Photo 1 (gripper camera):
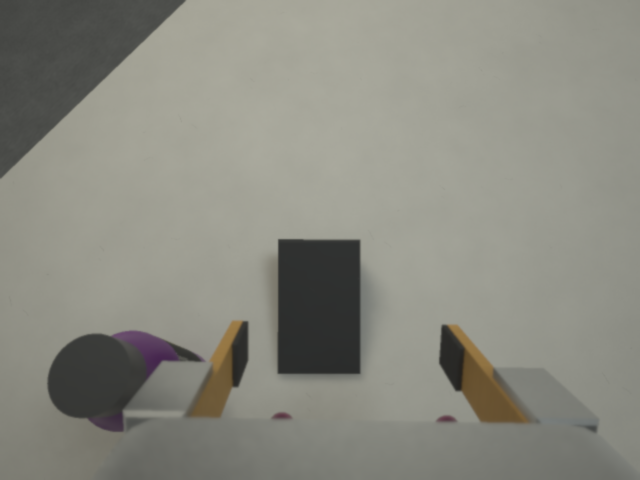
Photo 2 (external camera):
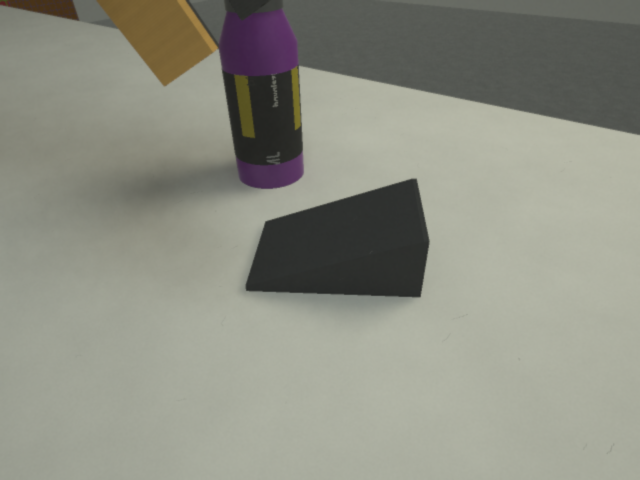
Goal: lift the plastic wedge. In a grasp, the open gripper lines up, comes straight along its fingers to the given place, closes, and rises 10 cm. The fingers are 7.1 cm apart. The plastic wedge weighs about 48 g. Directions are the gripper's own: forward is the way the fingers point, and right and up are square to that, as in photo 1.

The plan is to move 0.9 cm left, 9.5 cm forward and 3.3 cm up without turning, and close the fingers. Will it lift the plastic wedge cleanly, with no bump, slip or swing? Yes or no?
No
